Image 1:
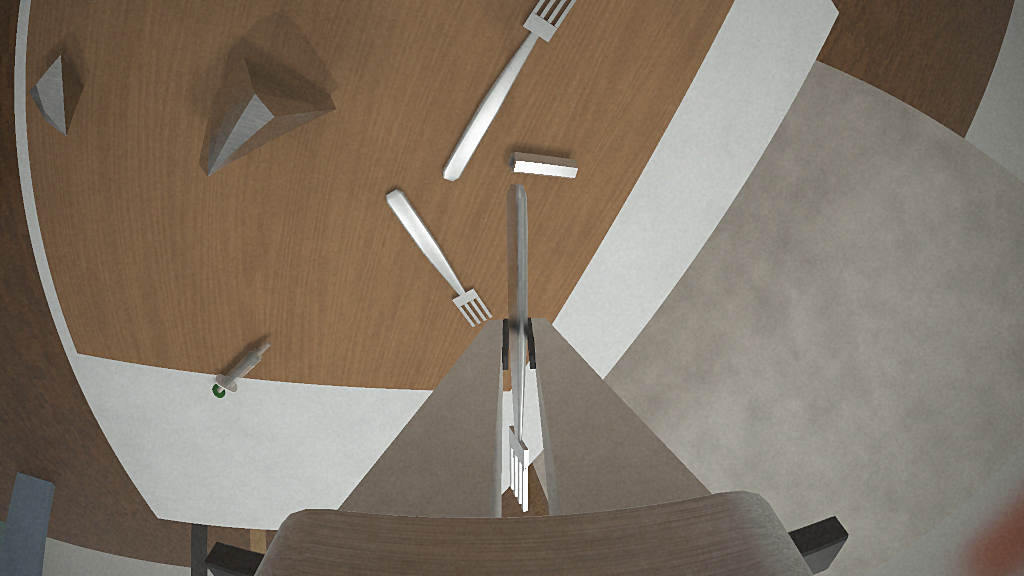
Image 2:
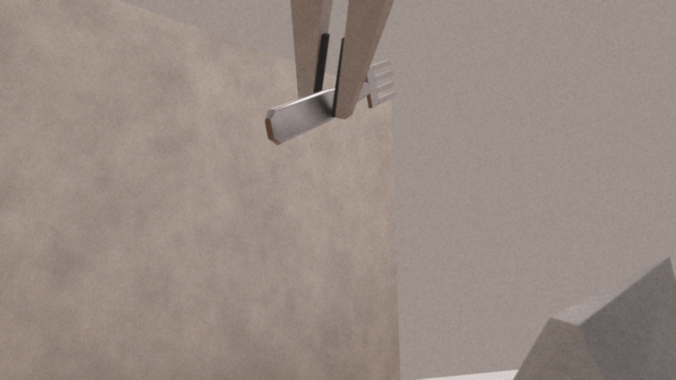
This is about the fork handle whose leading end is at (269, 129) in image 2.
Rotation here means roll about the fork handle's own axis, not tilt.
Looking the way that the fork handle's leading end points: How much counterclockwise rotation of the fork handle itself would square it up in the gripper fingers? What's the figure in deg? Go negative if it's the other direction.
19
